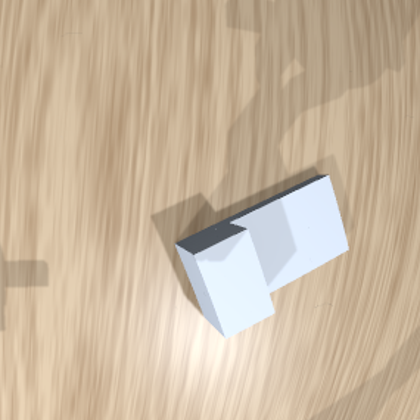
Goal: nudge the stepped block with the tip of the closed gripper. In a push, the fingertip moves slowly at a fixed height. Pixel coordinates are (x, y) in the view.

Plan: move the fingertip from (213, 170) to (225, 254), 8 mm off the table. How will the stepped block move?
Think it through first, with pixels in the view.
In the view, it goes mostly down.
The center of mass is at (254, 258).
The push's line passes left of the center of mass.
Pushing down, left of the center of mass, turns it counterclockwise.
Answer: It slides, and turns counterclockwise by about 20° (seen from above).
